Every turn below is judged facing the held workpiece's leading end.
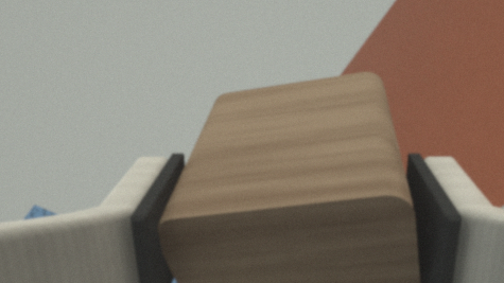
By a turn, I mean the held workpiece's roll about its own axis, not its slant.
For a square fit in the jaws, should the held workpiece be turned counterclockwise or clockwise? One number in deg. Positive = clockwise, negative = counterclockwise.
-11
